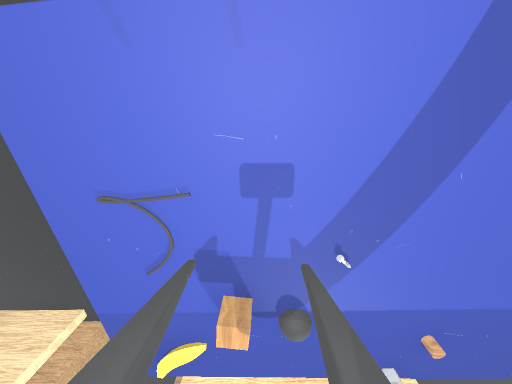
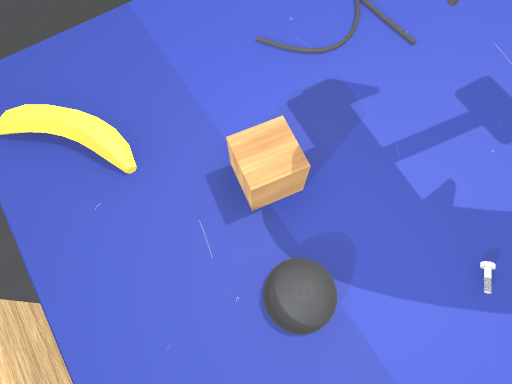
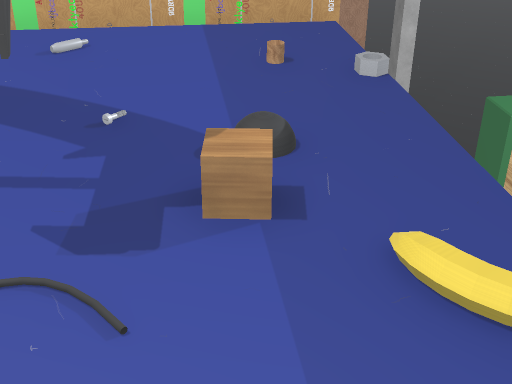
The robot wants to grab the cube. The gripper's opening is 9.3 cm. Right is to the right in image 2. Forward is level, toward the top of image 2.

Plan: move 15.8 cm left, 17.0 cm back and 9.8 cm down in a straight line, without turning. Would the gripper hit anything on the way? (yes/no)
yes
